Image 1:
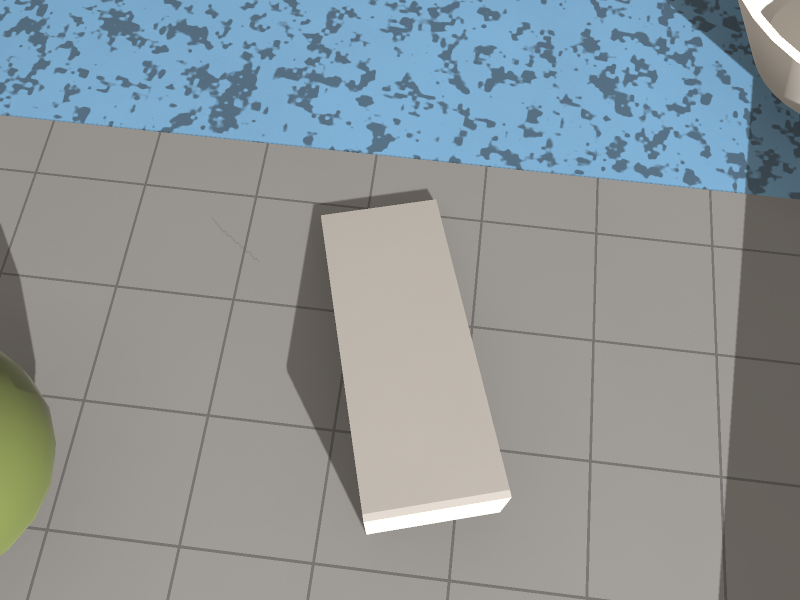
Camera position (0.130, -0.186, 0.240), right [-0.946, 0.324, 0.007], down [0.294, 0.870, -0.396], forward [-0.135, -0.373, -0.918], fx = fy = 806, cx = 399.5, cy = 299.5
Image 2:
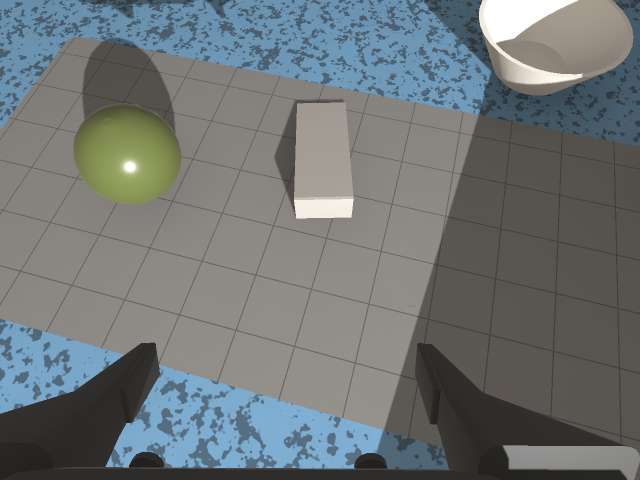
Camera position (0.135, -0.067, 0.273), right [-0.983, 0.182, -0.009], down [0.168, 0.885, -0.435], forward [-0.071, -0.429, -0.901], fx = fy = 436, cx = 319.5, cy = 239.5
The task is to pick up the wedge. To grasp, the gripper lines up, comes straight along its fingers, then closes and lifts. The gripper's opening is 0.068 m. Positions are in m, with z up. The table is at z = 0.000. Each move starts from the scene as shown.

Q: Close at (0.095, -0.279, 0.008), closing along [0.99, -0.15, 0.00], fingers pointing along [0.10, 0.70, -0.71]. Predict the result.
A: It's held firmly, and lifts cleanly.

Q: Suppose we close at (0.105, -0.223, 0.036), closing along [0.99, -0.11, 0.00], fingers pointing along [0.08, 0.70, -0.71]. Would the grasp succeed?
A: No.

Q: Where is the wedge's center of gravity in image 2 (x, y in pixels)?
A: (322, 166)

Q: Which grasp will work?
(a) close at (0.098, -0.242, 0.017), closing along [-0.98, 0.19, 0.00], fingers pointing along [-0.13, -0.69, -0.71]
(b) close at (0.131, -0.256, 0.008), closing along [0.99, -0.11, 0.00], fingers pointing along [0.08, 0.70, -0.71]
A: (a)

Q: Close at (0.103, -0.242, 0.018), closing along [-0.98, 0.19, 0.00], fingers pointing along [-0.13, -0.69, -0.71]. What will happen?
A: It's held firmly, and lifts cleanly.

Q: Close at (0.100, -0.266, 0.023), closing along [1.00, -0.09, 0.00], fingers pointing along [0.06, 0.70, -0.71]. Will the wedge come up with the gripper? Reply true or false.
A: false

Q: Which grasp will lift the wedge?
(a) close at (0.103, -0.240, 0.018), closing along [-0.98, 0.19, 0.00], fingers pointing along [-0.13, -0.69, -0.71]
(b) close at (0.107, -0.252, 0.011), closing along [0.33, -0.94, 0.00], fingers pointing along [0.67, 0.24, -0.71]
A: (a)

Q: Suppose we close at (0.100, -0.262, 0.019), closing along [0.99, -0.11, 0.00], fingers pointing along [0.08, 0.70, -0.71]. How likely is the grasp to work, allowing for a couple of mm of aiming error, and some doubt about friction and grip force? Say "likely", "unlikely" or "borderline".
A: borderline

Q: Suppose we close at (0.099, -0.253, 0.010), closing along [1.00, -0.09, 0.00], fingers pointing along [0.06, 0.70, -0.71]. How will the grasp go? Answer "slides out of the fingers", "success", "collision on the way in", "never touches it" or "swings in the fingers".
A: success
